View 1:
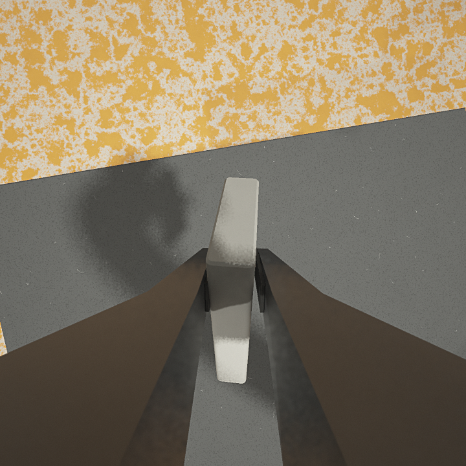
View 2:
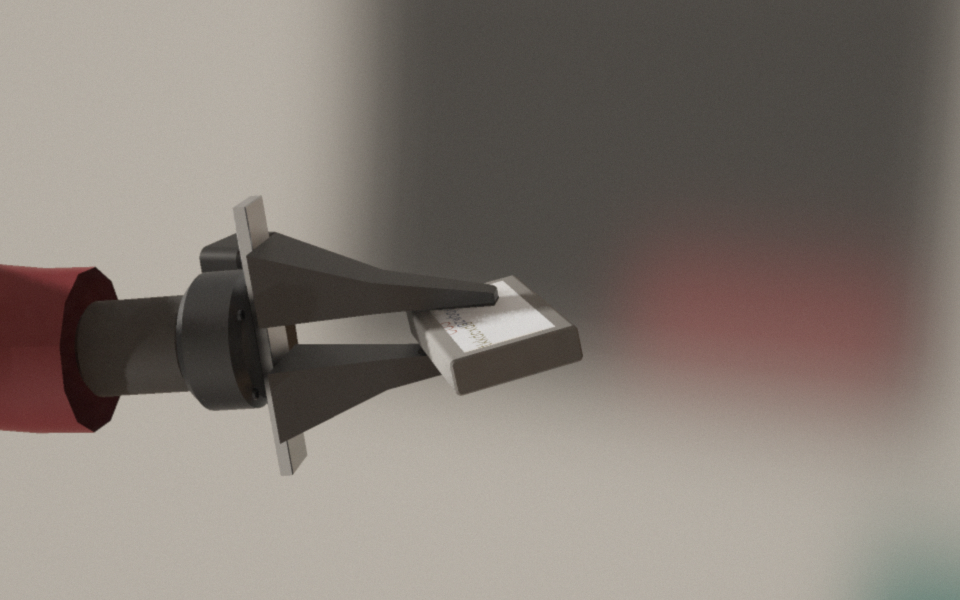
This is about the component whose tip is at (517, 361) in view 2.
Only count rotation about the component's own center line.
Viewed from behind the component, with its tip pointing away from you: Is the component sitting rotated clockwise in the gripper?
yes
